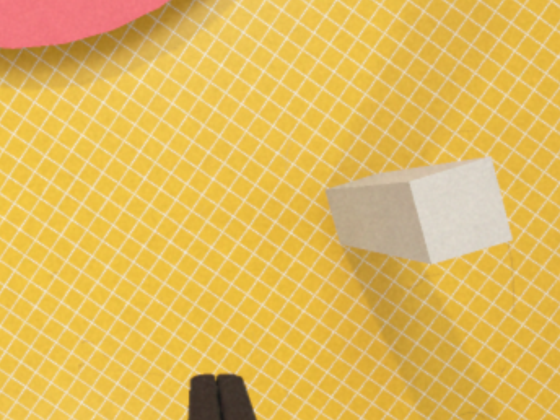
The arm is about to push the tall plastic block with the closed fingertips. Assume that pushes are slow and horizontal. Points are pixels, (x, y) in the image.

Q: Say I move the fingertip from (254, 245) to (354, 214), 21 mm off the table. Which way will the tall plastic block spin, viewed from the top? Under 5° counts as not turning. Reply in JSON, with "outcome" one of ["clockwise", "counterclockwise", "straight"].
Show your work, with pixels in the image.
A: In the image, it goes mostly right.
The center of mass is at (399, 209). Projected to the push's height, it's at (372, 209).
The push's line passes through the center of mass.
Pushing right, through the center of mass, slides it with almost no turn.
Answer: {"outcome": "straight"}
